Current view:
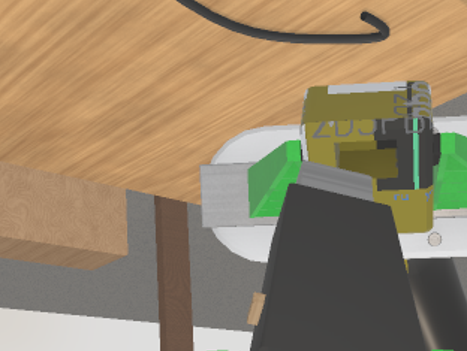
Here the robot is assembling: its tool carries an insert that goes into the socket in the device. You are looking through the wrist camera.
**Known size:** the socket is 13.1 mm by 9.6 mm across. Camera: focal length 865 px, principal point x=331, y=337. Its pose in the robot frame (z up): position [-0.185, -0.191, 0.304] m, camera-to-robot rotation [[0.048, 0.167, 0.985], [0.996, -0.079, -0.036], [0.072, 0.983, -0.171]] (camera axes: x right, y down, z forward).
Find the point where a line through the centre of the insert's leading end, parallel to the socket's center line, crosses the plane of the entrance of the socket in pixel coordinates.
x=336, y=108
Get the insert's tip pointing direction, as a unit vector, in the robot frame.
[0.58, 0.03, -0.81]
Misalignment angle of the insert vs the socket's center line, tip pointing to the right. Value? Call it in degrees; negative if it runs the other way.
-3
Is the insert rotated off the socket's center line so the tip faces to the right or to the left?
left
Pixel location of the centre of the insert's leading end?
x=330, y=187
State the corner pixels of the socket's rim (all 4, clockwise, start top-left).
x=333, y=142, x=396, y=139, x=398, y=177, x=337, y=180
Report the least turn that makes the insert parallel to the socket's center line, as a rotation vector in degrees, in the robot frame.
[2, 1, 2]
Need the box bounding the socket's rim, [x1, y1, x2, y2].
[333, 139, 398, 180]
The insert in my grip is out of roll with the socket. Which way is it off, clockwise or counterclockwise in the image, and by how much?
Clockwise, by 21°.
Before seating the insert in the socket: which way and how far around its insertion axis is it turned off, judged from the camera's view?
clockwise 21°
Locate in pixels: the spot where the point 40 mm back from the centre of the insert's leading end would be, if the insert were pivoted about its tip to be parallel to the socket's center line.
x=318, y=349
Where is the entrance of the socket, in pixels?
x=366, y=160
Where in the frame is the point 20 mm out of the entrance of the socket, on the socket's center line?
x=364, y=219
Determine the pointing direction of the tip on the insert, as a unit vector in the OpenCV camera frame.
[0.00, -0.70, 0.71]
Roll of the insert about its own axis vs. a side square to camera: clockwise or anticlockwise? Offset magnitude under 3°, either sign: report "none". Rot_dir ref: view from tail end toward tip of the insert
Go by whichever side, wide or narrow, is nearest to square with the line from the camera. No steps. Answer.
clockwise
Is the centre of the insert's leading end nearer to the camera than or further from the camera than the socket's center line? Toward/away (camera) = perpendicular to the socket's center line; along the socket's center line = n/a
nearer
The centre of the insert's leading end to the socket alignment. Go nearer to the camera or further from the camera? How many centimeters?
further, 1.2 cm
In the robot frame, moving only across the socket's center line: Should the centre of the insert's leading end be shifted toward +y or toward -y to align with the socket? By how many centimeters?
+y, 0.5 cm
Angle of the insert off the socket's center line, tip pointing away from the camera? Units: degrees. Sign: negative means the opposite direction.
2
